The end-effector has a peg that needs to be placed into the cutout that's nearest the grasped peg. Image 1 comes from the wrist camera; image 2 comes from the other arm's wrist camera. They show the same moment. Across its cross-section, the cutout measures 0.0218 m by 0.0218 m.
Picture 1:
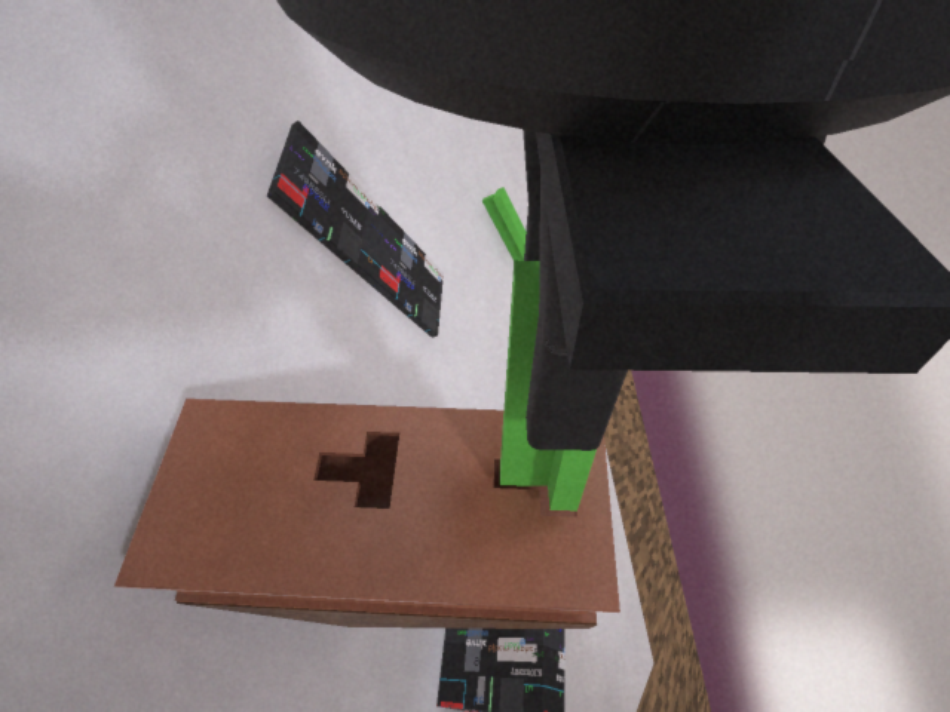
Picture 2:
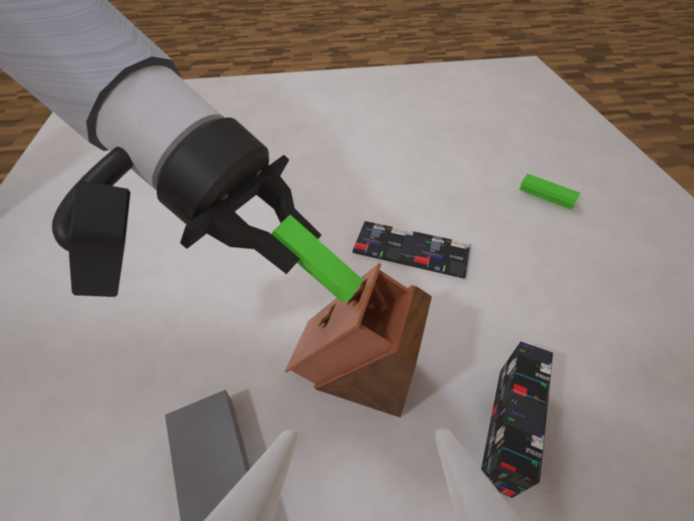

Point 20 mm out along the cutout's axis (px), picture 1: (541, 446)
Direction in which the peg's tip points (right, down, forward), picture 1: [0.00, 0.67, 0.74]
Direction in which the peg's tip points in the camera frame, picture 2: [0.75, 0.66, 0.08]
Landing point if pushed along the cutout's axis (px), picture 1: (535, 481)
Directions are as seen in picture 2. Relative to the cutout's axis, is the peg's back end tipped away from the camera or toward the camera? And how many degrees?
Away, 6°
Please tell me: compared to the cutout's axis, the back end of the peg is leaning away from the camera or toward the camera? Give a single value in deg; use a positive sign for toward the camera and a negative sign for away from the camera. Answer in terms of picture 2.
-6
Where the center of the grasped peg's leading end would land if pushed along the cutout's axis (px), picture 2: (355, 297)
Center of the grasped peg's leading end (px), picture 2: (350, 294)
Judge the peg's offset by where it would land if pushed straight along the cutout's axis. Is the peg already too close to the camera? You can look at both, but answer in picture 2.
Yes
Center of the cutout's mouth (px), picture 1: (534, 475)
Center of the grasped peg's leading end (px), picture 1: (536, 476)
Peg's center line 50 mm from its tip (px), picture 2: (295, 246)
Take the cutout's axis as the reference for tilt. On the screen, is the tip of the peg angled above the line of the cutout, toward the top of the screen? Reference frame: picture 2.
No
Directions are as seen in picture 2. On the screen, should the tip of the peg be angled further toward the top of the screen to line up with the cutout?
Yes
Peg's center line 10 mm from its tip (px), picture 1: (540, 455)
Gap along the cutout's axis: 4 mm
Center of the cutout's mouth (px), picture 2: (355, 295)
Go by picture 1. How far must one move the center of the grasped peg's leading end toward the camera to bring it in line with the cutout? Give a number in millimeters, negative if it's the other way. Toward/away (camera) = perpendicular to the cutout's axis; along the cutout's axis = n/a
-2
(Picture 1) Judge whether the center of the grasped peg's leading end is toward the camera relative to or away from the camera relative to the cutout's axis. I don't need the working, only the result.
Toward
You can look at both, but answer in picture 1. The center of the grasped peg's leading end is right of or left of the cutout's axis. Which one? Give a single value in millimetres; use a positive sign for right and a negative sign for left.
1
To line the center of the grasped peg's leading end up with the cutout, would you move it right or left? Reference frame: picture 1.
Left
